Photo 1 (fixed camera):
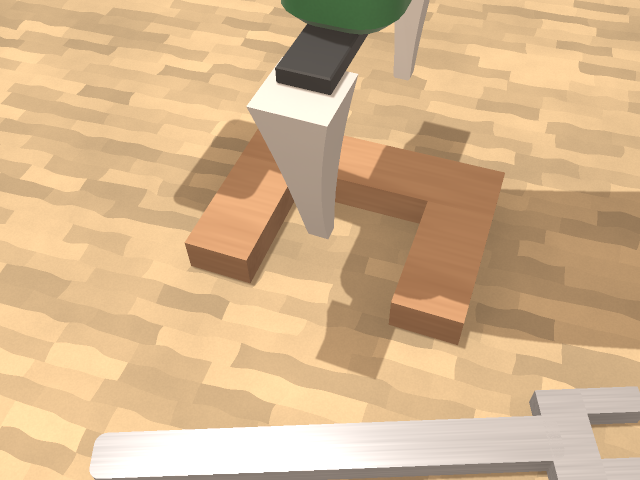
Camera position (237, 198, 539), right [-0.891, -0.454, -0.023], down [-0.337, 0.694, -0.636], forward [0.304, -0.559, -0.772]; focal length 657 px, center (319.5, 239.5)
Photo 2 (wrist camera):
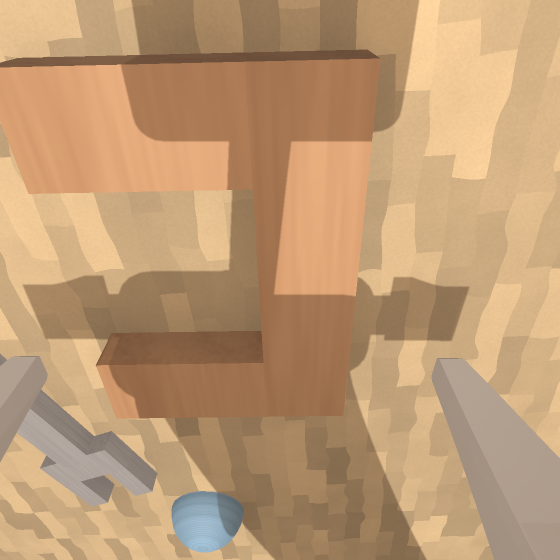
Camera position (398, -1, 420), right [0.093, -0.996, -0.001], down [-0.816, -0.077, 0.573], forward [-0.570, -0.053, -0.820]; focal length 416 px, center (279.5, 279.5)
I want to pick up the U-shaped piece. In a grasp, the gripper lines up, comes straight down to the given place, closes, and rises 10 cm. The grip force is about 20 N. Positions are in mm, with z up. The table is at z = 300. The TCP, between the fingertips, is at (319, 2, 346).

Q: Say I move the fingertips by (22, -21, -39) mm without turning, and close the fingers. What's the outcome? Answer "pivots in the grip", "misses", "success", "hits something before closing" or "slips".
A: success

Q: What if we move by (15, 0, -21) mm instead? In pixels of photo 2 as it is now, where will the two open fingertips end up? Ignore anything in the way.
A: (66, 270) and (428, 271)

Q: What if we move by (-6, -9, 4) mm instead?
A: (76, 393) and (464, 394)

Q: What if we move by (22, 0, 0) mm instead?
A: (20, 294) and (464, 297)
